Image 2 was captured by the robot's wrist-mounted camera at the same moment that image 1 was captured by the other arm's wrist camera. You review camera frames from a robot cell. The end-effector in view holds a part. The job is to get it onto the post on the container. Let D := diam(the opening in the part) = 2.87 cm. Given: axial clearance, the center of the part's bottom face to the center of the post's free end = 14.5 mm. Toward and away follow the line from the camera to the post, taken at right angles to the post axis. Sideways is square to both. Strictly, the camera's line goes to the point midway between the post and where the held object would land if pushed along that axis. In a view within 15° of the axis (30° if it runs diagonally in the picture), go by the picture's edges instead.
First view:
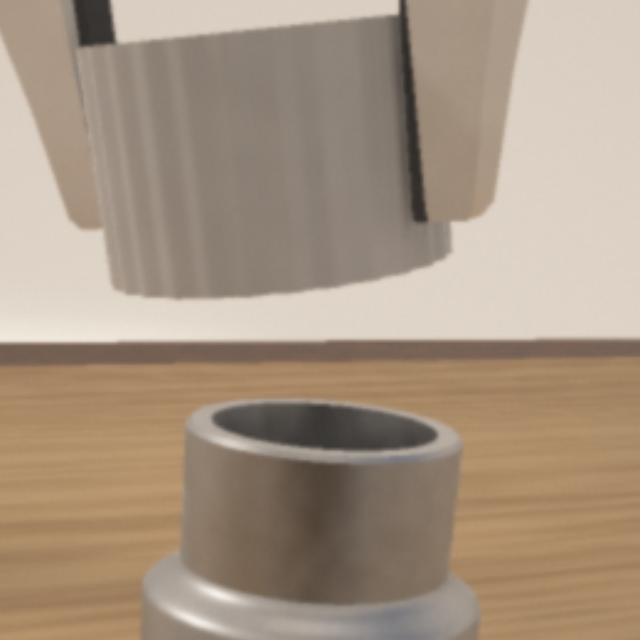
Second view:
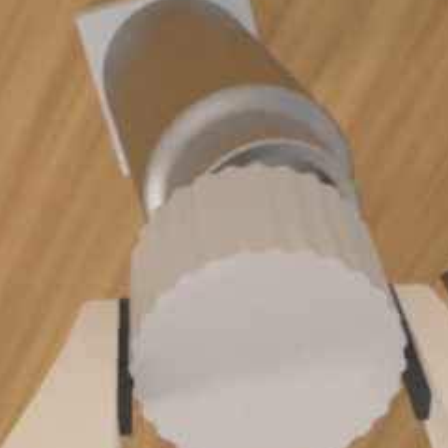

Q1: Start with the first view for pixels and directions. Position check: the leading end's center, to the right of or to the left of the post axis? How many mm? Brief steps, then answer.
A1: Leading end at [281, 265], post at [324, 425]
Gap along the axis ≈ 14.5 mm
Pushed straight on, it lands at [271, 415]
Its miss has a component of 53.8 px to the left
Scale that way ≈ 10.1 px/mm
Offset = 53.8 / 10.1 = 5.3 mm
Final answer: 5.3 mm left
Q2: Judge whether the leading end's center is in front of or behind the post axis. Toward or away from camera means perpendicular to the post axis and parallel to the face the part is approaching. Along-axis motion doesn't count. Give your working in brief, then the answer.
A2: The first view: leading end at [281, 265], post at [324, 425]
The second view: leading end at [252, 274], post at [273, 229]
Let g be the gap along the axis, d the offset away from the first view's camera, and s the offset to the right in the first view
s ≈ -5.3 mm
In the first view it looks 14.8 mm out along the axis: 0.98 g + 0.2 d = 14.8
In the second view it looks 3.6 mm out along the axis: 0.43 g - 0.9 d - 0.05 s = 3.6
Solving: g = 14.4 mm, d = 3.2 mm
Final answer: behind
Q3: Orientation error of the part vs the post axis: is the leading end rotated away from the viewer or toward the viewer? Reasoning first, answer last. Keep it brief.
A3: If it were straight, the part would be seen about 85° from end-on
It's seen about 82° from end-on
Its back end leans 85 - 82 = 3° toward the viewer, so its leading end points away from the viewer
Final answer: away
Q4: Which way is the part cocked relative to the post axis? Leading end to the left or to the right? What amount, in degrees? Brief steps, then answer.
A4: Leading end at [281, 265]
20 mm back along its center line: [258, 39]
If it were straight, that would be at [295, 39]
The difference has a component of 36.7 px to the left
At about 11.01 px/mm, that's 36.7 / 11.01 = 3.3 mm
Its back end leans asin(3.3 / 20) = 9° that way, so its leading end points to the right
Final answer: 9° right
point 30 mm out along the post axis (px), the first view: [350, 96]
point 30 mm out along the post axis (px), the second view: [327, 319]
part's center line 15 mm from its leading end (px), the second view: [263, 338]
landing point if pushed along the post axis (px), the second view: [231, 234]
